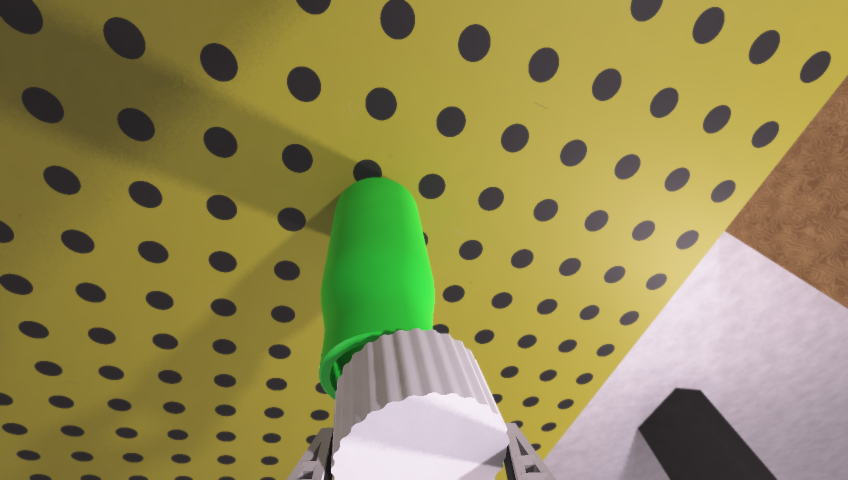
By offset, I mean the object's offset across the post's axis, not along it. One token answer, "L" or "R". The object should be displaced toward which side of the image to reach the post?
L
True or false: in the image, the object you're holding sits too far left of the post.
False
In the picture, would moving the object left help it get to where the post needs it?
Yes
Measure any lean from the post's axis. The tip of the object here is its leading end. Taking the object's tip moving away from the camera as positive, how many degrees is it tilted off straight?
10°
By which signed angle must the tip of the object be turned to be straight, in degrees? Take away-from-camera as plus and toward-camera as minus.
-10°
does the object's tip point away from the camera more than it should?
yes
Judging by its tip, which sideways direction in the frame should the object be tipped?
Right
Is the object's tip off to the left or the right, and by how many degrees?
The left, 3°
